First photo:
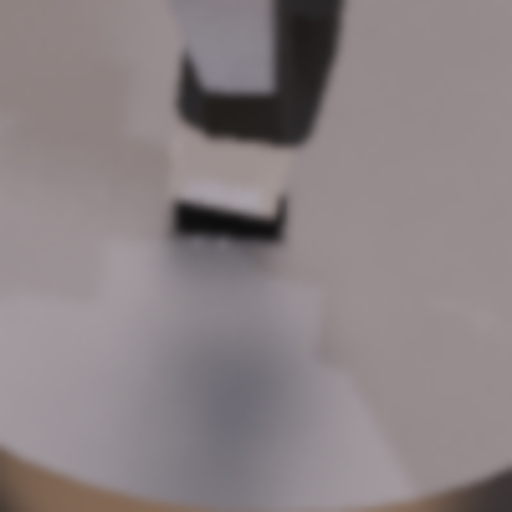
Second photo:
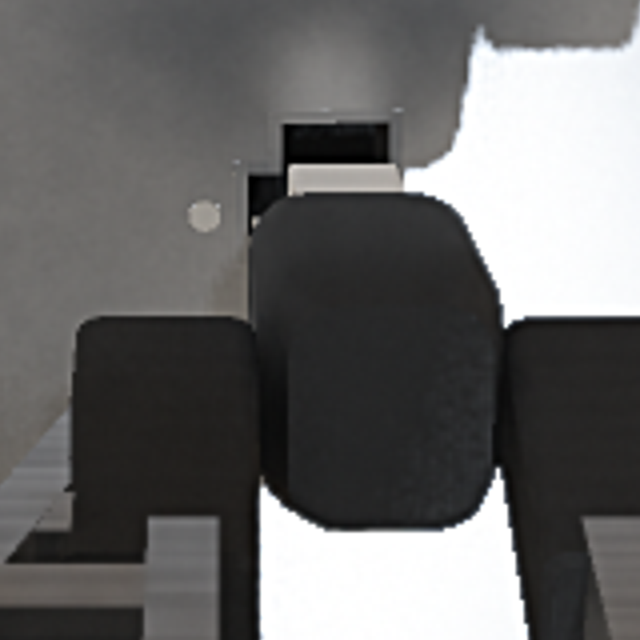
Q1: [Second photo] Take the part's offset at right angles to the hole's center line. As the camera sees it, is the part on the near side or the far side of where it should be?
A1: the far side
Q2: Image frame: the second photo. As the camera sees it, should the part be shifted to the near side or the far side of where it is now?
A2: the near side
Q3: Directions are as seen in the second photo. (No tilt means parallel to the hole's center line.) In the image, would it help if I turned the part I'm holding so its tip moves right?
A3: Yes
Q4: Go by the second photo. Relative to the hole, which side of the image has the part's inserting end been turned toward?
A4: Left
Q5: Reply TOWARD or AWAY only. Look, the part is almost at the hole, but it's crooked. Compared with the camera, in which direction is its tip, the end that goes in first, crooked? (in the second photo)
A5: AWAY
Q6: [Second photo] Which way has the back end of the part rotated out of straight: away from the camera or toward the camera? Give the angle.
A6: Toward the camera, 7.1°
